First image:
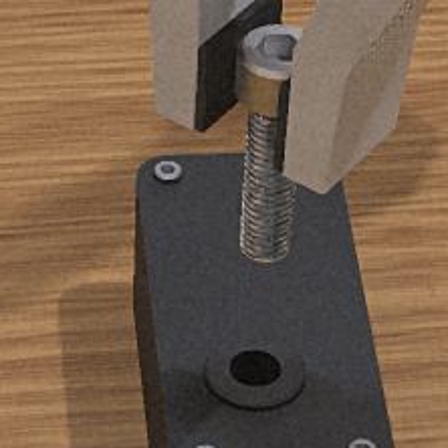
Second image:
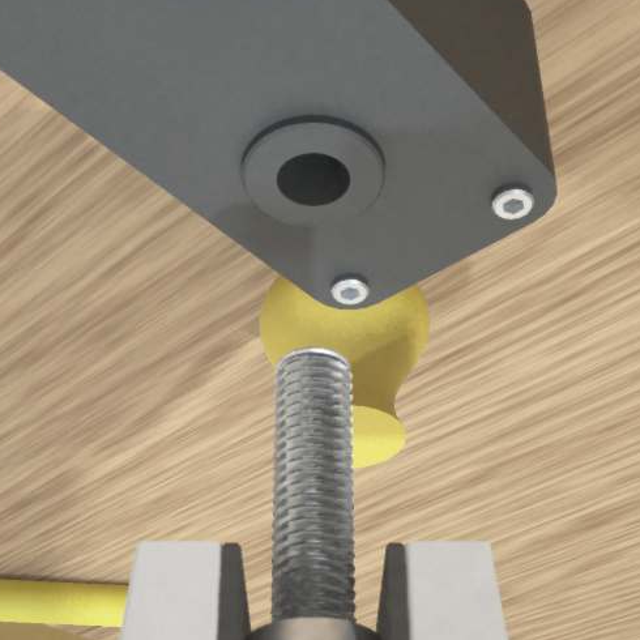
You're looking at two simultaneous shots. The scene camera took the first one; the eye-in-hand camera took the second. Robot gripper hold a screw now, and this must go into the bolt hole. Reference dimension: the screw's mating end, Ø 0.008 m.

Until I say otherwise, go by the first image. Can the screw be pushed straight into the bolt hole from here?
Yes. It's lined up and straight, so slide it straight in.
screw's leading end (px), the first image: (264, 246)
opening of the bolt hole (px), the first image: (255, 368)
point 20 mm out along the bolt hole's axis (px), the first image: (262, 276)
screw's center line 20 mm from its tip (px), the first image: (272, 145)
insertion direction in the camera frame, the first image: [-0.06, 0.65, 0.76]
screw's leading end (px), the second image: (313, 367)
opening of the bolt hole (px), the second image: (313, 180)
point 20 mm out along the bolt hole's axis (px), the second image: (313, 319)
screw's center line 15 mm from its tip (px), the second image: (313, 495)
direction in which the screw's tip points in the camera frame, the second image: [0.00, -0.86, 0.51]
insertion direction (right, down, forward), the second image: [0.00, -0.86, 0.51]
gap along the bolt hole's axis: 26 mm
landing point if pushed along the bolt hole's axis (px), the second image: (313, 180)
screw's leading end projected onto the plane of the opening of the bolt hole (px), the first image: (255, 368)
